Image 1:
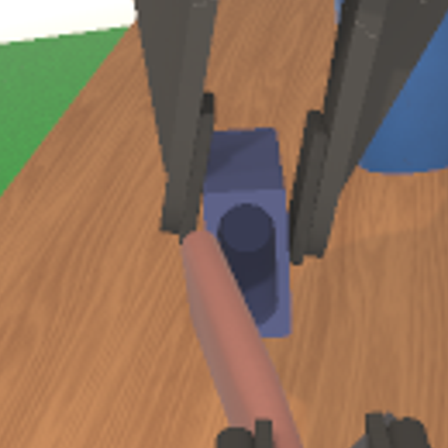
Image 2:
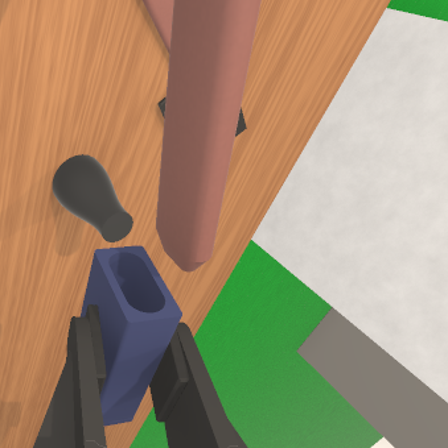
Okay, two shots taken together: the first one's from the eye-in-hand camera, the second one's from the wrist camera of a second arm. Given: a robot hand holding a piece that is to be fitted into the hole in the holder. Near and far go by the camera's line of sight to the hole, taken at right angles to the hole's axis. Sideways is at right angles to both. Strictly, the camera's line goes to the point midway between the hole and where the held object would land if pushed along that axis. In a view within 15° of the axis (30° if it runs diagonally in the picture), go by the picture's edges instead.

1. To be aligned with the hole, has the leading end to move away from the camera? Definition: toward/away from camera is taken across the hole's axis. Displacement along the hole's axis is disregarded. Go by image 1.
yes
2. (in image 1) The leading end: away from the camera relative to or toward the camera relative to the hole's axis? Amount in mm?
toward, 1 mm
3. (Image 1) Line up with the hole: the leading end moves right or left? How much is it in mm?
right, 6 mm
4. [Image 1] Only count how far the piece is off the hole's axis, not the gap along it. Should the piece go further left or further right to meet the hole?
right
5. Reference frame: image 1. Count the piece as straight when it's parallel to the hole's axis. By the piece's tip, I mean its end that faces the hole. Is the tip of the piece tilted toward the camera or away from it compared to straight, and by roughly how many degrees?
Toward the camera, 6°
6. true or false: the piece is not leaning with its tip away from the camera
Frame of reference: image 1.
true
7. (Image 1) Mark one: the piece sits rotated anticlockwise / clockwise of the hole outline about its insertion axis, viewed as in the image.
anticlockwise
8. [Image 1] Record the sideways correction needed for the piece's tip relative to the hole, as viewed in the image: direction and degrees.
Right, 10°
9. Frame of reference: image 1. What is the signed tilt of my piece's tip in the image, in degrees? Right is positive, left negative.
-10°
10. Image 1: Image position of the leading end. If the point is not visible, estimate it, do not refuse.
[199, 270]
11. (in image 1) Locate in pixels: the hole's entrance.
[248, 266]
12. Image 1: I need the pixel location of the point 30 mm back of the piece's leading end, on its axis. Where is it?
[243, 377]
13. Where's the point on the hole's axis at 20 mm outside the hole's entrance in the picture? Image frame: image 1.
[250, 315]
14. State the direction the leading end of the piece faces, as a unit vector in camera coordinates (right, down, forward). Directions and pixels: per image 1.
[-0.16, -0.50, 0.85]
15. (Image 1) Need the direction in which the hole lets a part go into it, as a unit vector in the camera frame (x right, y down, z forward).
[0.01, -0.41, 0.91]
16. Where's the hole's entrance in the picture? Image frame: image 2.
[136, 280]
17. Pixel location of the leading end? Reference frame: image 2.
[179, 258]
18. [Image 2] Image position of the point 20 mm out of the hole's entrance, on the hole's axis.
[166, 187]
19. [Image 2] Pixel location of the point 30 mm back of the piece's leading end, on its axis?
[204, 74]
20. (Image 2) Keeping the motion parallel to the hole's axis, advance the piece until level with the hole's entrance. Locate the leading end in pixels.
[169, 283]
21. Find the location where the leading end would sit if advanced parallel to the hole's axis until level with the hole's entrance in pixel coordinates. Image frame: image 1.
[200, 255]
